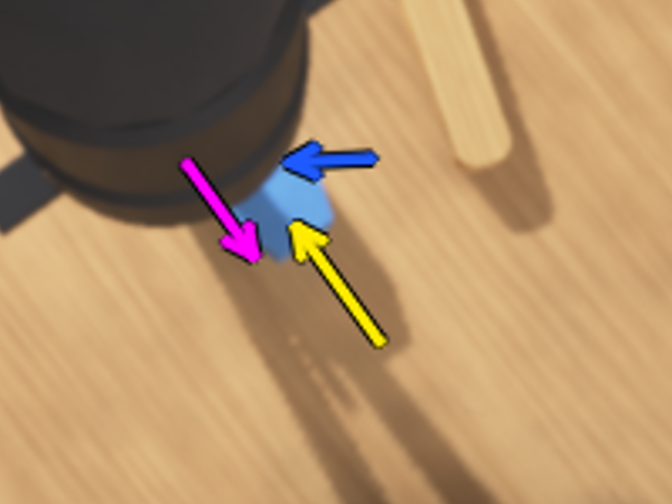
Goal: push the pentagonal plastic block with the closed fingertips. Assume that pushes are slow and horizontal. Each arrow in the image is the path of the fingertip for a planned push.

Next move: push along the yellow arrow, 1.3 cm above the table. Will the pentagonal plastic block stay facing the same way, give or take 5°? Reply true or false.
true
